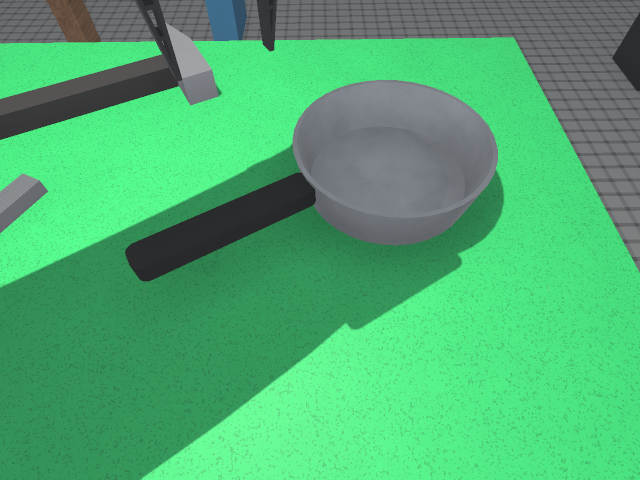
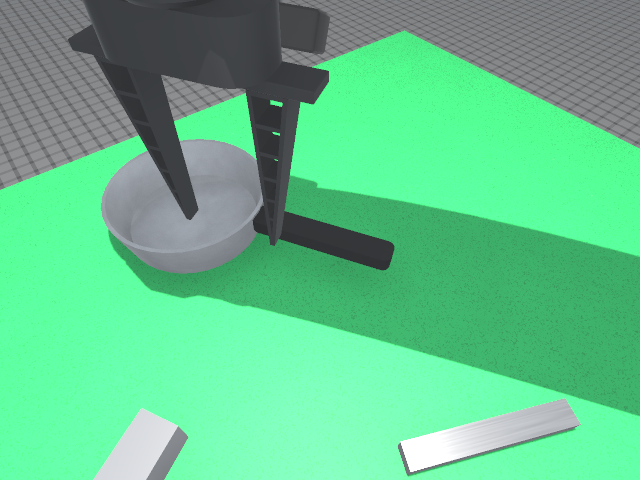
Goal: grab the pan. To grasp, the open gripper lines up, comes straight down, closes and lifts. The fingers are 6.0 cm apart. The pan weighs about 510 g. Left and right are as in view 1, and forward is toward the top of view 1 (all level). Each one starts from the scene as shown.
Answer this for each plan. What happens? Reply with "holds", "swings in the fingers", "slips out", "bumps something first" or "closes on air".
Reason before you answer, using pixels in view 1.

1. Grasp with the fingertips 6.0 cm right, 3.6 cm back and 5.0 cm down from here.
Open fingertips: [280, 174] and [355, 142]
Their height above the table: 5.1 cm
Way in: clear.
Between the pads: nothing. They close 0.8 cm short of it.
Answer: closes on air

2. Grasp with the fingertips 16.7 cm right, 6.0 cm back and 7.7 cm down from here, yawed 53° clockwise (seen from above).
Open fingertips: [428, 197] and [514, 221]
Their height above the table: 2.4 cm
Way in: clear.
The fingers overlap it by 1.9 cm from their tips.
Width at the pads: 1.2 cm
Once gripped, the pads press on it about 25° from head-on.
Weight: about 510 g
Center of mass: [379, 171], 7.3 cm horizontally from the middle of where it's gripped
That's more twist than the pads can resist.
Answer: swings in the fingers
